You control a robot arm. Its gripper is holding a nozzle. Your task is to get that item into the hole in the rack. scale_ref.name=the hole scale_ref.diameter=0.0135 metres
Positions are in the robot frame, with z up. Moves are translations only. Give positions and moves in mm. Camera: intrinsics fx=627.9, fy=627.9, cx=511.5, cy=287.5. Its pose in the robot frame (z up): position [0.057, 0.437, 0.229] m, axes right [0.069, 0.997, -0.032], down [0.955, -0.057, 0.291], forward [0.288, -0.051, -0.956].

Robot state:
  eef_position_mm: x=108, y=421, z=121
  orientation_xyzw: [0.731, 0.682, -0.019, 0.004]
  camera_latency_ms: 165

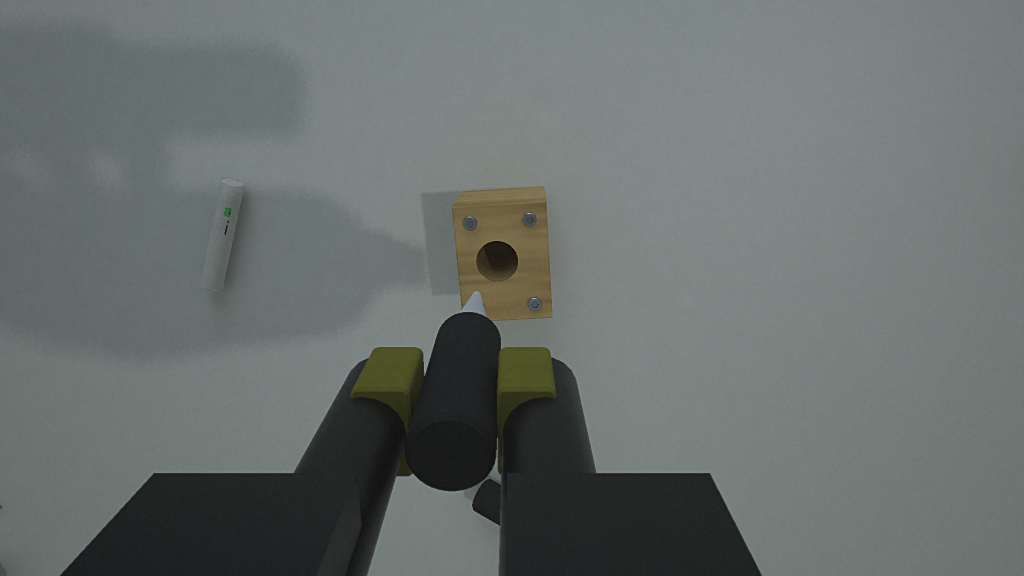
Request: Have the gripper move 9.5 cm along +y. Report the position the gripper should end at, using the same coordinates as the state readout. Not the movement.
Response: x=108, y=516, z=121
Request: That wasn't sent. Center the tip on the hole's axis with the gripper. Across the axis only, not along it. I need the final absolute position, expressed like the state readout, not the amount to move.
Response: x=108, y=425, z=121
